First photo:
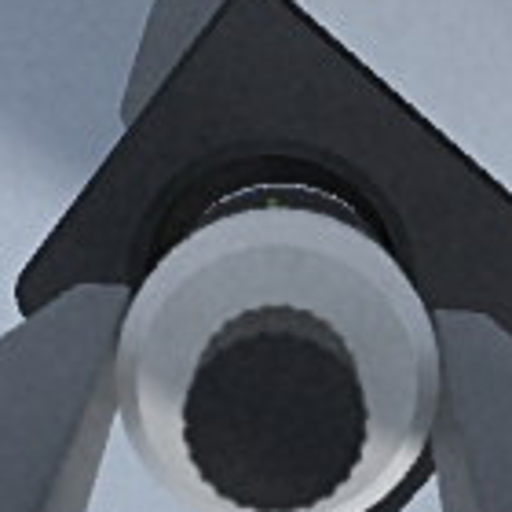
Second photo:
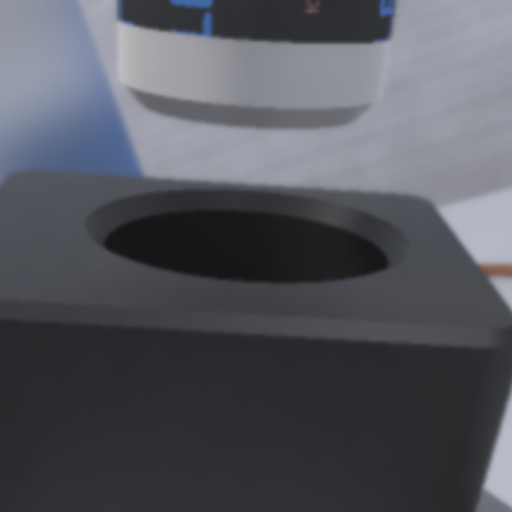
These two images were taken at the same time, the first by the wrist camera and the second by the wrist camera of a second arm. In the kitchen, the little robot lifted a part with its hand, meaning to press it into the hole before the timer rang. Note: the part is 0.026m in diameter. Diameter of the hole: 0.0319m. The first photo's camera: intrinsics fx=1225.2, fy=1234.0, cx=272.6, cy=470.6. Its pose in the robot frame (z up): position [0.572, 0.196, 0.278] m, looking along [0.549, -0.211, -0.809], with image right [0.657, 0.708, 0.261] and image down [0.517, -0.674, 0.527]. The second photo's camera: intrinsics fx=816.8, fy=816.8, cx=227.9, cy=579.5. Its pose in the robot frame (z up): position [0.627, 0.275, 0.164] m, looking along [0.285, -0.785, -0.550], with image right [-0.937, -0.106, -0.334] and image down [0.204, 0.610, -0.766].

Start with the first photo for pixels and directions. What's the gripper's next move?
It's lined up and straight, so push it straight in.
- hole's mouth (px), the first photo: (270, 289)
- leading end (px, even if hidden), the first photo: (280, 300)
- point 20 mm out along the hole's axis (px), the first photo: (267, 316)
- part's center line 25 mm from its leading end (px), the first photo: (279, 340)
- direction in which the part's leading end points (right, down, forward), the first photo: [0.01, -0.28, 0.96]
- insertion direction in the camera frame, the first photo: [0.02, -0.28, 0.96]
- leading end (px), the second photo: (249, 108)
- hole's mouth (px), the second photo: (247, 229)
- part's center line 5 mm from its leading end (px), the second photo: (252, 49)
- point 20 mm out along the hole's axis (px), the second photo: (263, 10)
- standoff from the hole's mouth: 11.9 mm
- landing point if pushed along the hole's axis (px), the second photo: (241, 231)
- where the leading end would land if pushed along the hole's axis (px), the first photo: (281, 285)
